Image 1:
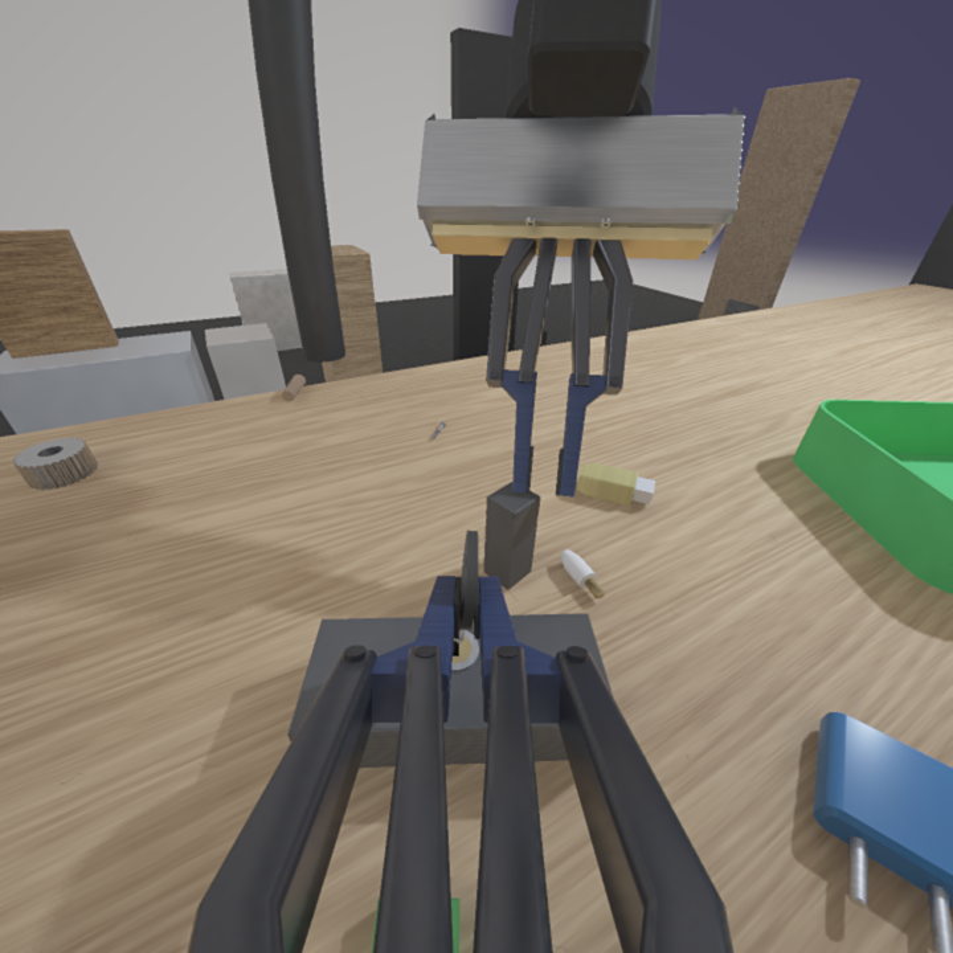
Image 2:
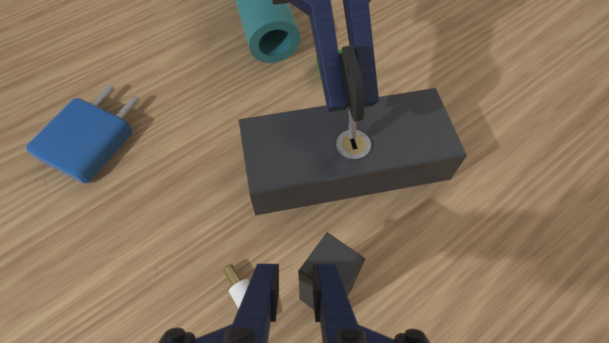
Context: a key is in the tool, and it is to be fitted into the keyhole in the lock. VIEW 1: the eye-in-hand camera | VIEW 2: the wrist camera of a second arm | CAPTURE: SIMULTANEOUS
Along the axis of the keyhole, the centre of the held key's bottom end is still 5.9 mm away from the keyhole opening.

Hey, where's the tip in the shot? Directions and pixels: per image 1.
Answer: (459,640)

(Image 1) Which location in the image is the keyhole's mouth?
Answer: (456,648)

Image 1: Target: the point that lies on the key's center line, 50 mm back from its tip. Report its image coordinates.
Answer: (473,550)

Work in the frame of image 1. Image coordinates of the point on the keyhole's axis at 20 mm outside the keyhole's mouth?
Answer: (455,614)

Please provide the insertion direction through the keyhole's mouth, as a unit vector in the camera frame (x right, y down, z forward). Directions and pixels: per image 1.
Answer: [-0.02, 0.82, 0.57]

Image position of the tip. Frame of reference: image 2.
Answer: (352,136)

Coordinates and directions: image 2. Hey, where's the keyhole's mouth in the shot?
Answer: (353,143)

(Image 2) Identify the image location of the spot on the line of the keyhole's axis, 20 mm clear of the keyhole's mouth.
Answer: (358,120)

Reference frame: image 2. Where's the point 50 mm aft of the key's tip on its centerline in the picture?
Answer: (352,58)

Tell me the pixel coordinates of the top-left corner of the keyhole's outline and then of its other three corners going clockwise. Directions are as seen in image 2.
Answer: (349,138), (354,138), (357,148), (353,149)

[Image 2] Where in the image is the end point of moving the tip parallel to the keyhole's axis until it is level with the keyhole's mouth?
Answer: (350,143)

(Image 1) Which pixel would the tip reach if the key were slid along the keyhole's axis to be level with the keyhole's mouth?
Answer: (459,649)

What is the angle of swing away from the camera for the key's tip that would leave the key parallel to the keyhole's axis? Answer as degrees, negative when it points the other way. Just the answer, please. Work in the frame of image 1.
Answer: -5

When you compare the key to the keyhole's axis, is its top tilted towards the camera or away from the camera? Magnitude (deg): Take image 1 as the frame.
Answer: towards, 5°

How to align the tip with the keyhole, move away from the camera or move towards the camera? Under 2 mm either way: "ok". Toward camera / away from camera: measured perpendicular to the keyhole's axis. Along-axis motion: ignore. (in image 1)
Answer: ok

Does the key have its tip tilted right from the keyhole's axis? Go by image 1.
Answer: no

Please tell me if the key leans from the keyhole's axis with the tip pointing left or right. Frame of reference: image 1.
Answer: left
